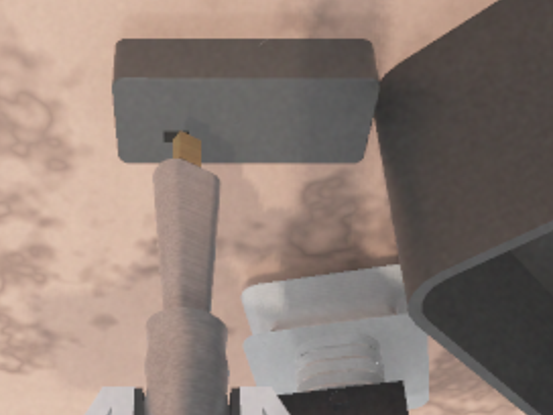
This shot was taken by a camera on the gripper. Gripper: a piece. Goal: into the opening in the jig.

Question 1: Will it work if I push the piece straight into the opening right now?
Not yet. Tilt the piece's tail end 2° away from the viewer, pivoting on its leading end. Twist it 31° anticlockwise, as seen from its tail end. Move the piece 2.2 mm to the left and 11.3 mm away from the viewer. Then guide it straight in.
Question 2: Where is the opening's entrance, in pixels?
(176, 136)
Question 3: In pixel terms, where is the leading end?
(187, 139)
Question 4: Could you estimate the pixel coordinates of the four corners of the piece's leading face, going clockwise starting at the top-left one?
(180, 130), (200, 140), (193, 148), (173, 139)
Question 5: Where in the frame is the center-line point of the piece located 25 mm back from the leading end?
(187, 233)
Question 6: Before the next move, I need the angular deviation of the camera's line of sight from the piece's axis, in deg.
41°
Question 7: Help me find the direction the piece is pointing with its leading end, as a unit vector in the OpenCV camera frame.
[0.00, -0.81, 0.59]
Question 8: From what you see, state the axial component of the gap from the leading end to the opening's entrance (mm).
12.8 mm
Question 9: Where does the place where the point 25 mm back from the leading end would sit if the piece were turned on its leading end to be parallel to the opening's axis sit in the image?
(186, 237)
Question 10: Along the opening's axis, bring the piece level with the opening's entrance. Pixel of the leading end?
(187, 95)
